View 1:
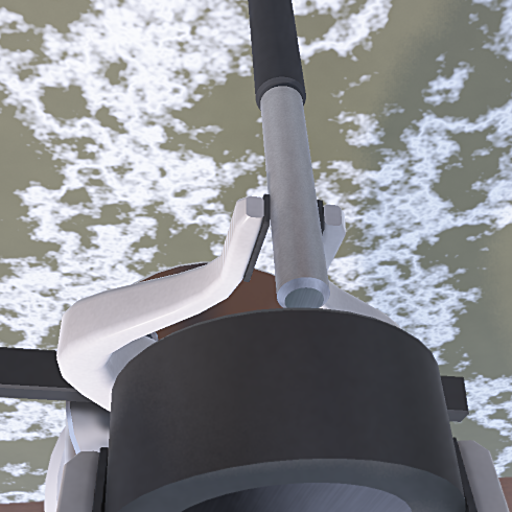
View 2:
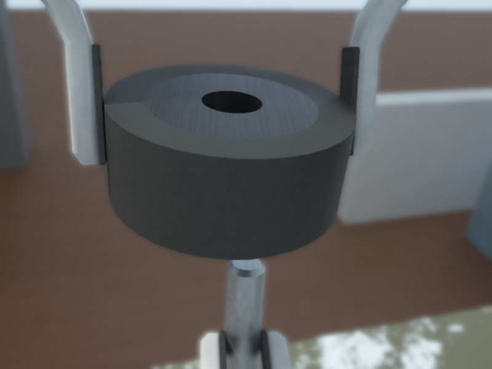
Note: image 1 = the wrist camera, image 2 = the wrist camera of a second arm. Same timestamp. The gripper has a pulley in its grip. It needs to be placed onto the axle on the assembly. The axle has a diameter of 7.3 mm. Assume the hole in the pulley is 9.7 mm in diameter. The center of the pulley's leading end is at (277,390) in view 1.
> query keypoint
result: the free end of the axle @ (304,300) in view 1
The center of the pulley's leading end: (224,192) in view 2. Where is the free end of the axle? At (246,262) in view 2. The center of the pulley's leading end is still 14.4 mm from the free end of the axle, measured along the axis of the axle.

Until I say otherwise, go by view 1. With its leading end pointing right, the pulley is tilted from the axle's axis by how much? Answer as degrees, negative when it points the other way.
1
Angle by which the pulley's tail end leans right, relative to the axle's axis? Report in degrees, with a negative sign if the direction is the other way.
-1
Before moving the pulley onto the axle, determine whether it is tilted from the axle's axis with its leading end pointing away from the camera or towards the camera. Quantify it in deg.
8° towards
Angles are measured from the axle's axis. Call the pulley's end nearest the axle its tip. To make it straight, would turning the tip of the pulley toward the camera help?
No
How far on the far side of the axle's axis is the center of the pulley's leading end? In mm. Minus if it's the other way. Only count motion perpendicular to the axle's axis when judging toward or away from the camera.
-0.8
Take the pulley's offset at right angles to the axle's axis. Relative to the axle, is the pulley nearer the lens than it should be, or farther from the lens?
Nearer
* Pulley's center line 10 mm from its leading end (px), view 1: (283,469)
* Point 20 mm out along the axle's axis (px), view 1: (319,430)
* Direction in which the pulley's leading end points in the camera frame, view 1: [-0.09, -0.78, 0.62]
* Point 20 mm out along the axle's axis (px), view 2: (252,161)
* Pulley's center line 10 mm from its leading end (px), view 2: (228,140)
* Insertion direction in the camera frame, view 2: [-0.05, 0.93, 0.37]
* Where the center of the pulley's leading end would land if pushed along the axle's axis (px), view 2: (222,263)
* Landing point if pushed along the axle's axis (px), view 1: (270,300)
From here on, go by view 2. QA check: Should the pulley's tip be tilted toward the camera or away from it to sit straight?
The tip should be tilted 8° toward the camera.
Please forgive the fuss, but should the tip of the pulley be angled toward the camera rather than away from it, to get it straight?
Yes
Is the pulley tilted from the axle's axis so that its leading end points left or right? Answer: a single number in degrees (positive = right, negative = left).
-2
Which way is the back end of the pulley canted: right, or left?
It's canted right.
